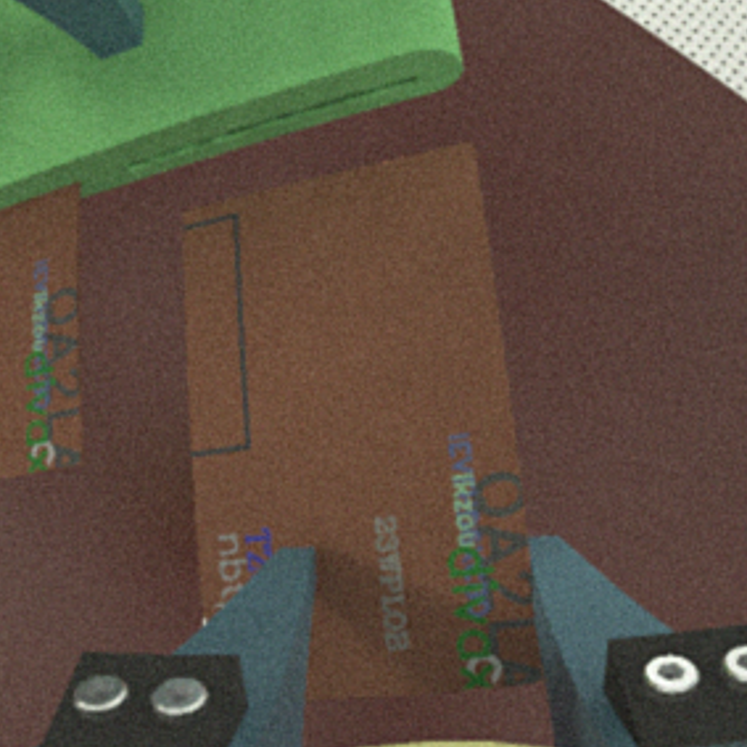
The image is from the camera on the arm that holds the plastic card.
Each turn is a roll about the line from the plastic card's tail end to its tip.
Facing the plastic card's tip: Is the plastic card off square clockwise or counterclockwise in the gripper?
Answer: Clockwise
